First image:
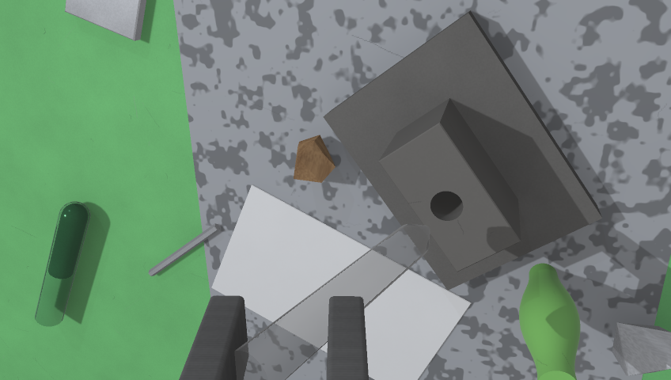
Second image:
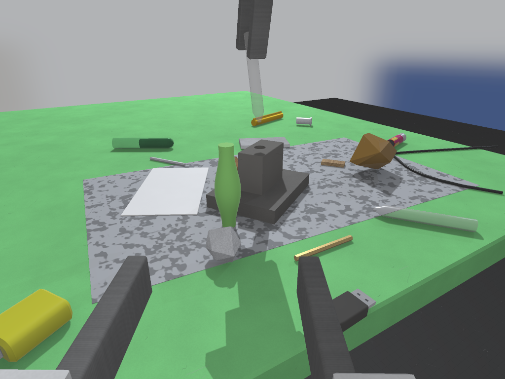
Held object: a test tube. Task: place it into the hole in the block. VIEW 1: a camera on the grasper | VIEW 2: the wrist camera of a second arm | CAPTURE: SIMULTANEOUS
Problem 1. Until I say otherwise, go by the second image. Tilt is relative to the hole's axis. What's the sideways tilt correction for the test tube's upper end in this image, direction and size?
Right, 7°
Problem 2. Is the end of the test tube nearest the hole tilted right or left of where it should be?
right
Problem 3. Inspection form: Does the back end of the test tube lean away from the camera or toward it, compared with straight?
The back end leans 17° away from the camera.
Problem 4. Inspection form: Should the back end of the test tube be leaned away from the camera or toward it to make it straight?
The back end should be leaned 17° toward the camera.
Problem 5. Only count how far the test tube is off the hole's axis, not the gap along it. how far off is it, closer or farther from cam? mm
farther, 5 mm
